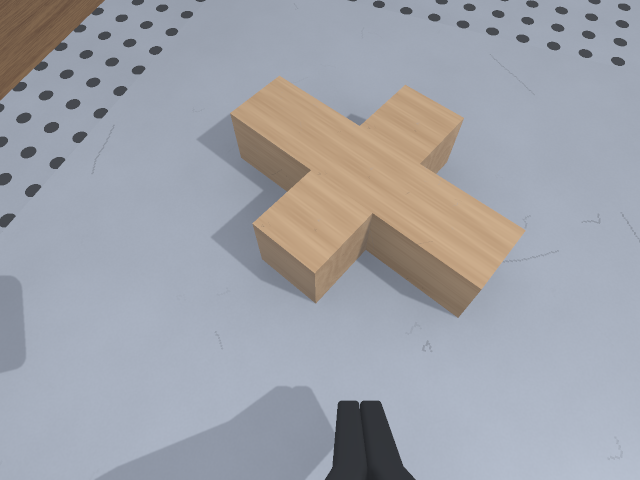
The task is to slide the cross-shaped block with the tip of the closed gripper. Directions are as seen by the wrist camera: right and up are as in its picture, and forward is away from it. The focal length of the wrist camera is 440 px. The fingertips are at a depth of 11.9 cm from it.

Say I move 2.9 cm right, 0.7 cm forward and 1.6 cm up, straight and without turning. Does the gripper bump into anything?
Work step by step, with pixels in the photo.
Path of the gripper's tip: (359, 428) to (458, 361)
Height above the table: 2.0 cm to 2.1 cm
Nothing is in the way.
Answer: No

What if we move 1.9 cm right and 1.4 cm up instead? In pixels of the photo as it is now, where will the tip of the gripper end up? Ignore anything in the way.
(427, 376)

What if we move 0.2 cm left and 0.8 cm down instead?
(351, 459)

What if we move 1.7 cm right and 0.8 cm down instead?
(422, 457)
